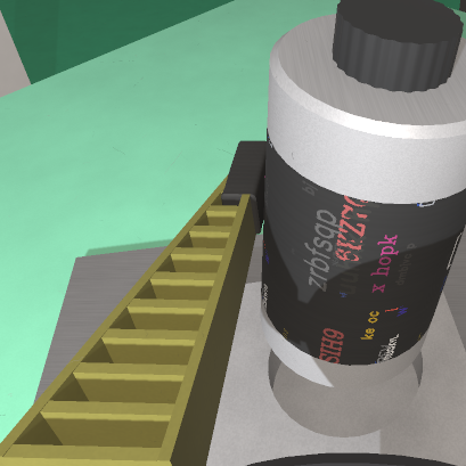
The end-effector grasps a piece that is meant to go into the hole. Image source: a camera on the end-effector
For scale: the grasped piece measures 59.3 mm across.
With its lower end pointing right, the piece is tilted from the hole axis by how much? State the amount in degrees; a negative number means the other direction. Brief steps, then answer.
Lower end at (344, 313)
50 mm back along its center line: (363, 212)
If it were straight, that would be at (342, 211)
The difference has a component of 20.6 px right
At about 3.32 px/mm, that's 20.6 / 3.32 = 6.2 mm
Its top leans asin(6.2 / 50) = 7° that way, so its lower end points left
Final answer: -7

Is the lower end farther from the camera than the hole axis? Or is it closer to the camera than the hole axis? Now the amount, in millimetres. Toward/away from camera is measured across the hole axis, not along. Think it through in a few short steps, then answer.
Lower end at (344, 313), hole at (345, 359)
Gap along the axis ≈ 31.7 mm
Pushed straight in, it lands at (345, 362)
Its miss has a component of 3.3 px closer to the camera
Scale that way ≈ 2.3 px/mm
Offset = 3.3 / 2.3 = 1.4 mm
Final answer: closer, 1.4 mm

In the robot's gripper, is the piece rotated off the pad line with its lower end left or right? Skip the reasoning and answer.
left
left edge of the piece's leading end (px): (266, 309)
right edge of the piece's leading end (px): (419, 317)
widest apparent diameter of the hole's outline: 155 px
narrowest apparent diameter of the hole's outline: 140 px
